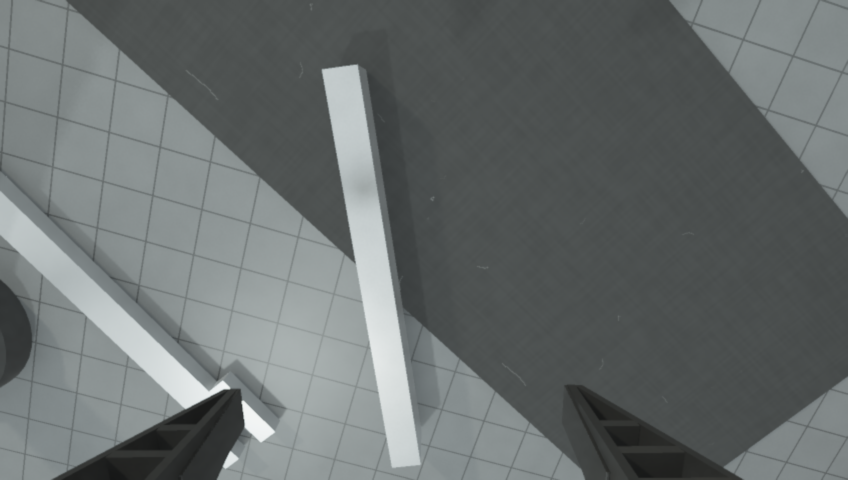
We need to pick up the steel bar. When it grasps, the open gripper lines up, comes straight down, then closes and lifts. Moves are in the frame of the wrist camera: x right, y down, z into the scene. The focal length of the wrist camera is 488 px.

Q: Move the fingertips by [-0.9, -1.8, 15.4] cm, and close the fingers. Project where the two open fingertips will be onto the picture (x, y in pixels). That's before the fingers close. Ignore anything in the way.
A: [329, 279] and [466, 277]

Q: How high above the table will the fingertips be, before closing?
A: 1.5 cm

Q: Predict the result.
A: It's held firmly, and lifts cleanly.
